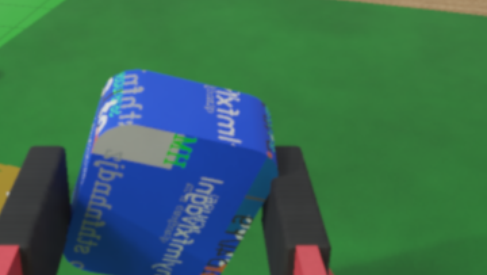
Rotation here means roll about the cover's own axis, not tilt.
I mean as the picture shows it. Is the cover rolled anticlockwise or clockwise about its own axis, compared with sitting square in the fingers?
Clockwise
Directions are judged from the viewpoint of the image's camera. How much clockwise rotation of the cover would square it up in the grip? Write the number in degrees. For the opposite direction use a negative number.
-17
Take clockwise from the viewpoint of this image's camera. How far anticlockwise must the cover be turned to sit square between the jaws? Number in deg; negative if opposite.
17
